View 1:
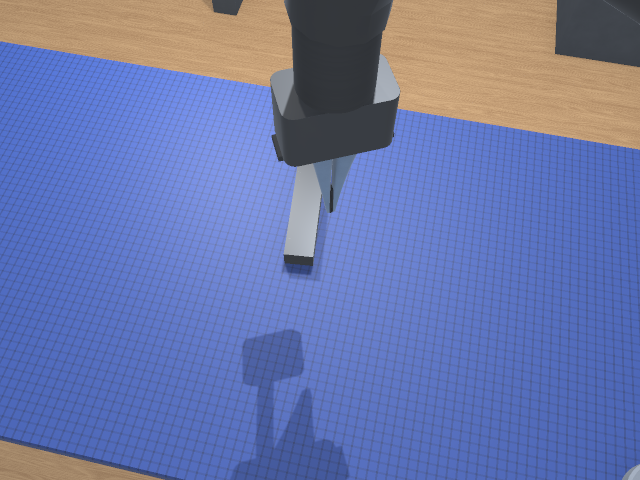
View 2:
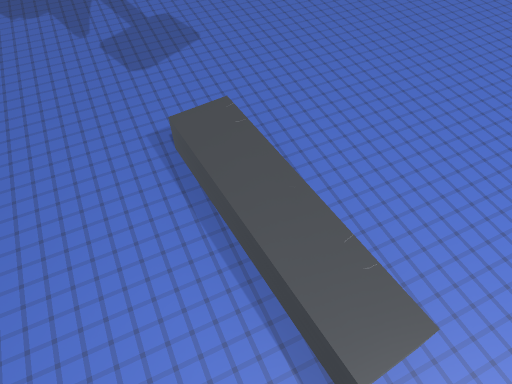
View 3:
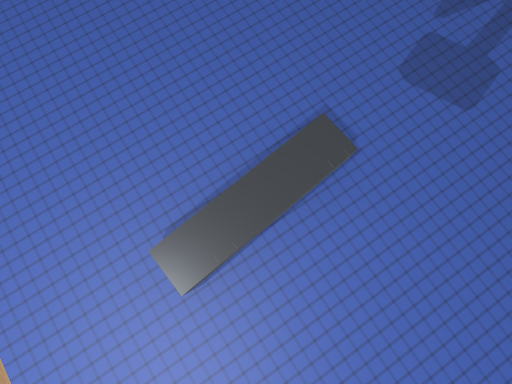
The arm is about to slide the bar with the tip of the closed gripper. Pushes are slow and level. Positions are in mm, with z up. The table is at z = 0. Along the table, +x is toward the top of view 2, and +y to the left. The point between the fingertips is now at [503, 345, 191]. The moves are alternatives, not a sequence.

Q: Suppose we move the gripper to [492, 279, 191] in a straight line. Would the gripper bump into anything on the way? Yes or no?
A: No

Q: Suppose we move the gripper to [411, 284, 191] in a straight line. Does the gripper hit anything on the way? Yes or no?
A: No

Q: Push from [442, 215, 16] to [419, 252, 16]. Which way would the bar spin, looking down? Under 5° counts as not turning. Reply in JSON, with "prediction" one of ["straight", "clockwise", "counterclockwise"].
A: {"prediction": "clockwise"}

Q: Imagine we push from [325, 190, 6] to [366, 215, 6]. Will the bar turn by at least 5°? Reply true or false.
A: false

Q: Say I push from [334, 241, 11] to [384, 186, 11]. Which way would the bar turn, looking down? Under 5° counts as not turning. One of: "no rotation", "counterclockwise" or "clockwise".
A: counterclockwise

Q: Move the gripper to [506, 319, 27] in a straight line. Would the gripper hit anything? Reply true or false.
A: false
